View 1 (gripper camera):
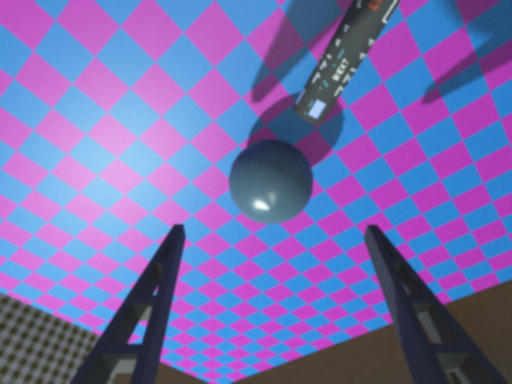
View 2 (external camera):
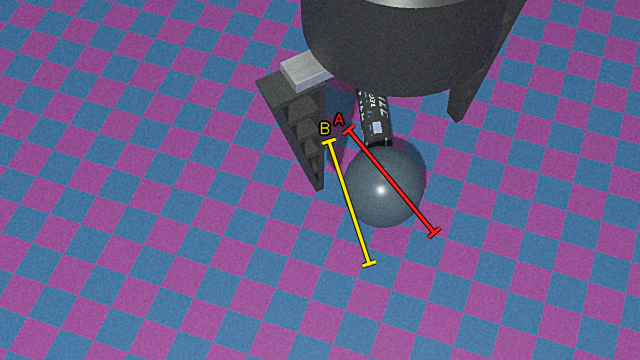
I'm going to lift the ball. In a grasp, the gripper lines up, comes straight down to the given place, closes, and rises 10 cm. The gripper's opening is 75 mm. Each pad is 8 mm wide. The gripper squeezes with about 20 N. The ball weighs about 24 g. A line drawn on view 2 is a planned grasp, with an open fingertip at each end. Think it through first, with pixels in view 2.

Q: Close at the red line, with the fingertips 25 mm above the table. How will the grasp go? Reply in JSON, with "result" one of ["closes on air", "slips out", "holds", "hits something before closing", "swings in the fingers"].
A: Open fingertips: (348, 129) and (434, 232)
Way in: clear.
The fingers overlap it by 17 mm from their tips.
Width at the pads: 40 mm
Once gripped, the pads press on it about 10° from head-on.
Weight: about 24 g
Center of mass: (382, 186), 4 mm horizontally from the middle of where it's gripped
The pads can hold that.
Answer: {"result": "holds"}
